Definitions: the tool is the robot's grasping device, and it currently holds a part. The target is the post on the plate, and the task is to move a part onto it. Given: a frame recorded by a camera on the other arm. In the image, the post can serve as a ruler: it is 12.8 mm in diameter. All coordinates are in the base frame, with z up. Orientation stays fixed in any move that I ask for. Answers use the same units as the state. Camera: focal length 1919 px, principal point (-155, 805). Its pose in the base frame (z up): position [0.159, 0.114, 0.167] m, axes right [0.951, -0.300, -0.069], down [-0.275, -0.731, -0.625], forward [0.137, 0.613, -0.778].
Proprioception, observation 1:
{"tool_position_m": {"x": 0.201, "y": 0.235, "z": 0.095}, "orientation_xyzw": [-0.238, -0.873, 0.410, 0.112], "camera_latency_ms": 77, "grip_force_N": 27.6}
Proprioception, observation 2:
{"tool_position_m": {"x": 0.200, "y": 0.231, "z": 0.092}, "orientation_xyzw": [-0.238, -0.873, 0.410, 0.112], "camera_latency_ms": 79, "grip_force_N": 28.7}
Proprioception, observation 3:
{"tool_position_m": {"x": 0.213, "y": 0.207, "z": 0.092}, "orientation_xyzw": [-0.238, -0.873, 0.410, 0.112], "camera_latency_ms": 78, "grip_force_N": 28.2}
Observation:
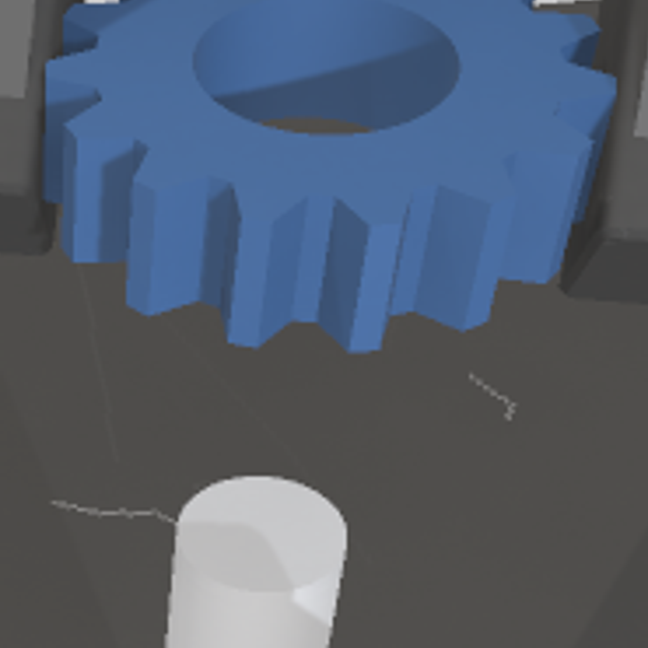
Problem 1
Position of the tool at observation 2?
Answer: {"x": 0.200, "y": 0.231, "z": 0.092}
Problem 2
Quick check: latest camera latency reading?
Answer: 78 ms
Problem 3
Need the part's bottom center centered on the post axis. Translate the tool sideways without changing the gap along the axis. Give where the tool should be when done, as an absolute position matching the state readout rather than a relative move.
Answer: {"x": 0.212, "y": 0.206, "z": 0.092}
